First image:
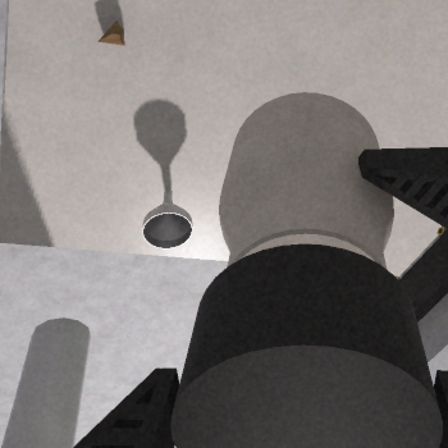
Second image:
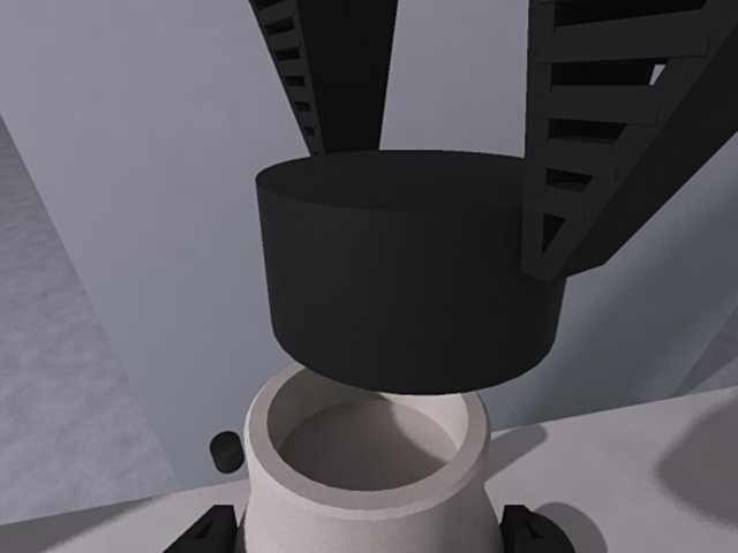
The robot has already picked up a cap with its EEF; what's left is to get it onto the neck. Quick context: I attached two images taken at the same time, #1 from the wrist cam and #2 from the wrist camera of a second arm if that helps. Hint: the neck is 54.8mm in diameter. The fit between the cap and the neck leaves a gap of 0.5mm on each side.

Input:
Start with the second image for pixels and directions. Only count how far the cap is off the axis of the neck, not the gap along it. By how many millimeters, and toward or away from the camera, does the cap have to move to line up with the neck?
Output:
6.7 mm toward the camera.
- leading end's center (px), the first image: (305, 327)
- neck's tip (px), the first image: (306, 297)
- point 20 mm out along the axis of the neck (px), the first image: (306, 349)
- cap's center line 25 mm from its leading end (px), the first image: (306, 416)
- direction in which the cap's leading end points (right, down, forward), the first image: [0.02, -0.47, 0.88]
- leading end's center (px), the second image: (409, 308)
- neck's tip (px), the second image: (367, 407)
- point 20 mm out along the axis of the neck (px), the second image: (366, 331)
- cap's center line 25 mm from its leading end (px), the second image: (413, 196)
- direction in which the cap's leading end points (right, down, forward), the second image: [0.01, 0.92, 0.40]
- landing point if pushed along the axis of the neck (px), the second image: (407, 389)
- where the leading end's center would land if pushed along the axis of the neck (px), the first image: (305, 271)

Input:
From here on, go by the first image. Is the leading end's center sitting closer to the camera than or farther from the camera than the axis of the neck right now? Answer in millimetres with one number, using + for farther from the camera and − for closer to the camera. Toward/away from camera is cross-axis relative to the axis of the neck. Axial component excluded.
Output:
-11.4

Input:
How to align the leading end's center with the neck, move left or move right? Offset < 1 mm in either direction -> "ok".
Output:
ok

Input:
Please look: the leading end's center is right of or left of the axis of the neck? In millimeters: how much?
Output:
left, 0.3 mm
